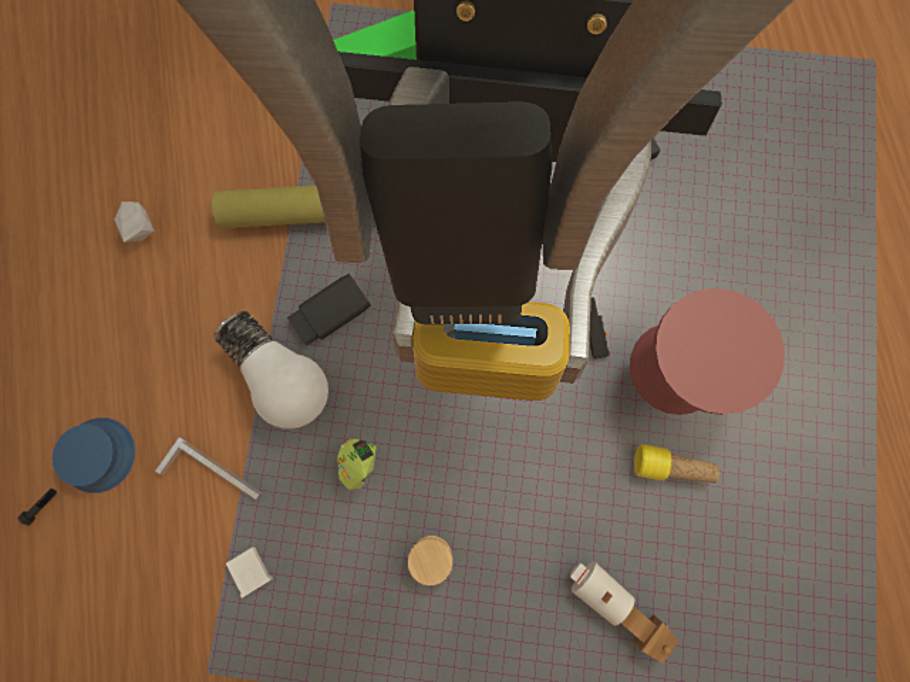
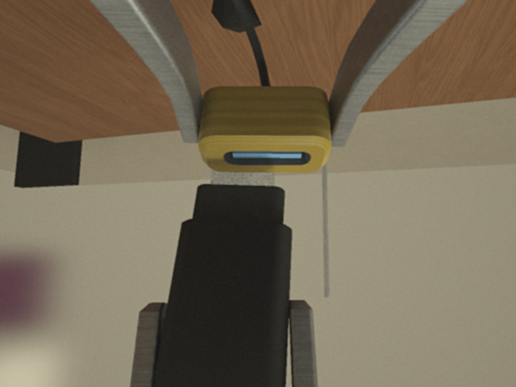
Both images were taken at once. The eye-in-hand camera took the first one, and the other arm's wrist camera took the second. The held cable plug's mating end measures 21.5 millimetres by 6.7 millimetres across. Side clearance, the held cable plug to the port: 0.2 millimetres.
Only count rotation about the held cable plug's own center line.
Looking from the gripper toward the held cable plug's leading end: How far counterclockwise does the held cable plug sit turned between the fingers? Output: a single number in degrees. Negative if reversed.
0.0
